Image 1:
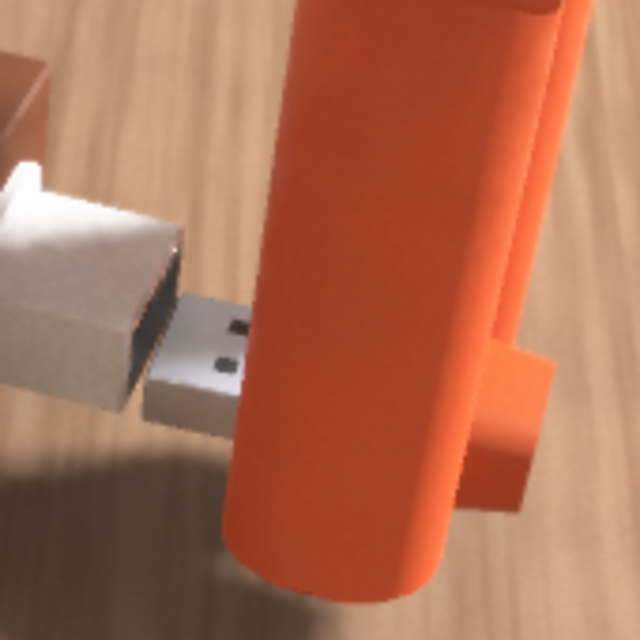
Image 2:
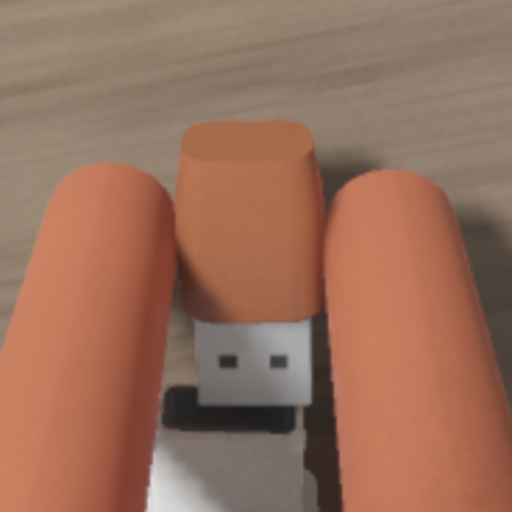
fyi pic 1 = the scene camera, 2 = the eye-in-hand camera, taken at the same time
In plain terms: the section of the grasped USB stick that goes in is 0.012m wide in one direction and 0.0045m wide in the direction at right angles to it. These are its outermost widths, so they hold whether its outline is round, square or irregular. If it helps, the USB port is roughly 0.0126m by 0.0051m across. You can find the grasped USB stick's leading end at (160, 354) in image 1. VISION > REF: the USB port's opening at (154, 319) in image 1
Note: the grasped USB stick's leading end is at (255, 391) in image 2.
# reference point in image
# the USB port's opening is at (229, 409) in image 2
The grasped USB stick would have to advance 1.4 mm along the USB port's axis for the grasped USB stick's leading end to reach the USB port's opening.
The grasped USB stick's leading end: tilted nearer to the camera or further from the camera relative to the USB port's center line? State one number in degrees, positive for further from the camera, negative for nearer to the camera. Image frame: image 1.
-2
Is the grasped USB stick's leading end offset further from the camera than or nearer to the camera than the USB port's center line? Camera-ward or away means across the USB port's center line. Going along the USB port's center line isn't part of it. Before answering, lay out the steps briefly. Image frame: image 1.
Image 1: leading end at (160, 354), USB port at (154, 319)
Image 2: leading end at (255, 391), USB port at (229, 409)
Let g be the gap along the axis, d the offset away from image 1's camera, and s the offset downward in image 1
s ≈ 2.6 mm
In image 1 it looks 1.1 mm out along the axis: 0.98 g + 0.18 d = 1.1
In image 2 it looks 2.7 mm across the axis (right is positive): -0.8 d + 0.6 s = 2.7
Solving: g = 1.4 mm, d = -1.4 mm
=> Nearer
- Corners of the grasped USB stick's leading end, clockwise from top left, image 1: (180, 289), (175, 336), (139, 421), (144, 374)
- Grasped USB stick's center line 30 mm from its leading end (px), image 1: (534, 437)
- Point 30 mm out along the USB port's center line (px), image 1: (524, 410)
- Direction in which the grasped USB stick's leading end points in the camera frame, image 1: [-0.97, -0.23, 0.11]
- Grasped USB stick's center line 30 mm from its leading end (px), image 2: (247, 142)
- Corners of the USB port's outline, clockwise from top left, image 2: (172, 391), (288, 394), (289, 428), (168, 424)
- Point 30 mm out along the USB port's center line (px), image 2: (232, 160)
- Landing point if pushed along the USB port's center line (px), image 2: (255, 402)
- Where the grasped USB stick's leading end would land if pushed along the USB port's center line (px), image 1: (143, 350)
